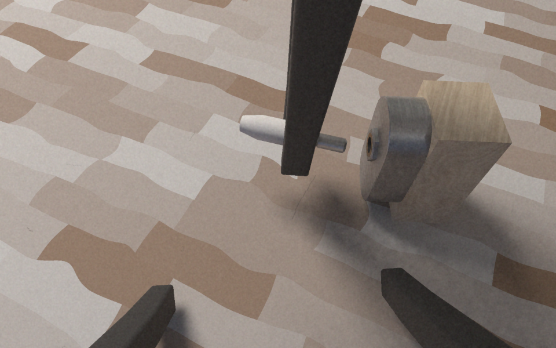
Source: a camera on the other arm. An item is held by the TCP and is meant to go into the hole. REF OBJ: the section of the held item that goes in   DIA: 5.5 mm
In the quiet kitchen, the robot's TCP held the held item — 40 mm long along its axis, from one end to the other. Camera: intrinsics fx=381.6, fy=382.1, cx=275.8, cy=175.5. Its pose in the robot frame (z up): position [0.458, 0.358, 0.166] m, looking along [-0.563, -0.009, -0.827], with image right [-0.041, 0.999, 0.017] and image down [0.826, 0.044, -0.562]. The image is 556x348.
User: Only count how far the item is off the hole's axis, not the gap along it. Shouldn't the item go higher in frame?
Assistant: Yes

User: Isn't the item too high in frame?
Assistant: No

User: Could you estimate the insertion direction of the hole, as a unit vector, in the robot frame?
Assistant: [0.00, 1.00, 0.00]

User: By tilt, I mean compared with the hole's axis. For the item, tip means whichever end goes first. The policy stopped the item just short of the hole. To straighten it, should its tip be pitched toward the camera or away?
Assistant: Its tip should be pitched away from the camera.

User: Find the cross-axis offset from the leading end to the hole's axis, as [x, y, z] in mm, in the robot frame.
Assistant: [-0.1, 0.0, 1.4]

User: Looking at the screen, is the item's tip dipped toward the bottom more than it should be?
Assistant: Yes

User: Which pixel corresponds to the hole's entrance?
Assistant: x=369, y=144

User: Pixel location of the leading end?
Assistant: x=346, y=146

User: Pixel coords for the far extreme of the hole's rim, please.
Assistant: x=367, y=144

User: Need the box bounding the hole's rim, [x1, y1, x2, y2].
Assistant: [367, 136, 371, 153]

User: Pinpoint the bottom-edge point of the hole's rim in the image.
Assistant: x=368, y=153

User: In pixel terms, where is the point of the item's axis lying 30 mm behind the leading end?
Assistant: x=266, y=128

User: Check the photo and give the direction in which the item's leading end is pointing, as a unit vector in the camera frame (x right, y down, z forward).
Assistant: [0.97, 0.23, -0.12]

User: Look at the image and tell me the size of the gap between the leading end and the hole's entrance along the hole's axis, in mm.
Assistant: 8.2 mm

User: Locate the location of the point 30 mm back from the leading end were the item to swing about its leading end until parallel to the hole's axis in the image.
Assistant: x=263, y=142

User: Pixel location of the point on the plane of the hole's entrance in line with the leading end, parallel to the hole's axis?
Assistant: x=368, y=147

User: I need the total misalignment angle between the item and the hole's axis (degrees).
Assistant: 12 degrees
